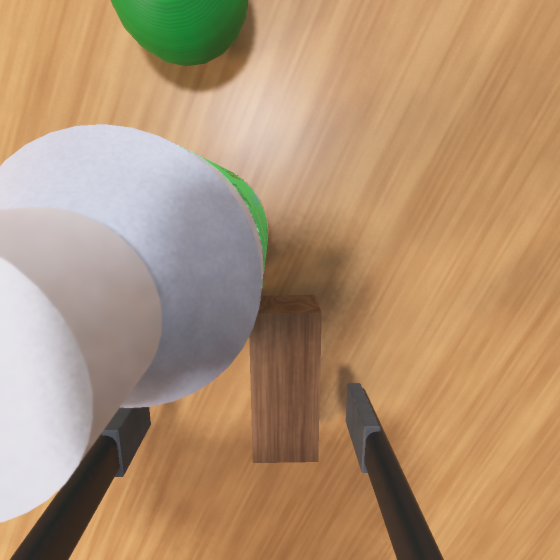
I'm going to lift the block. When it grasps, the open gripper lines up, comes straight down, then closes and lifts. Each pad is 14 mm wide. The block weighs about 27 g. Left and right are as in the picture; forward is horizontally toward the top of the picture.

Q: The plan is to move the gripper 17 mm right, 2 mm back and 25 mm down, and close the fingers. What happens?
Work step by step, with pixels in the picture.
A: Open fingertips: (208, 376) and (373, 374)
Their height above the table: 10 mm
Way in: clear.
The fingers overlap it by 14 mm from their tips.
Width at the pads: 27 mm
Once gripped, the pads press on it head-on.
Weight: about 27 g
Center of mass: (284, 376), 1 mm horizontally from the middle of where it's gripped
The pads can hold that.
Answer: It's held firmly, and lifts cleanly.

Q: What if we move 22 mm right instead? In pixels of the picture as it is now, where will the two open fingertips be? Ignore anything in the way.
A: (210, 404) and (405, 402)

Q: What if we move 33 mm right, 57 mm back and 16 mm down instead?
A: (245, 496) and (405, 494)

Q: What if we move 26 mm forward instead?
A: (143, 339) and (349, 337)
